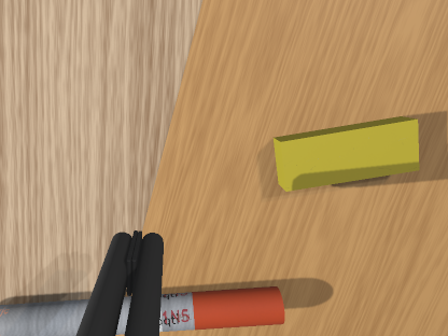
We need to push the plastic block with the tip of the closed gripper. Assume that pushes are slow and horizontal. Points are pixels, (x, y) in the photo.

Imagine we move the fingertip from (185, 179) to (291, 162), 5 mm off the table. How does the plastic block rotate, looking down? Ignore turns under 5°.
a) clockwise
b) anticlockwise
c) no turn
c

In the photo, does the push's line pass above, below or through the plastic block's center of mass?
Through it

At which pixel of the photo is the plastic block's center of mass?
(344, 153)

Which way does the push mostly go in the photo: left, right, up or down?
right
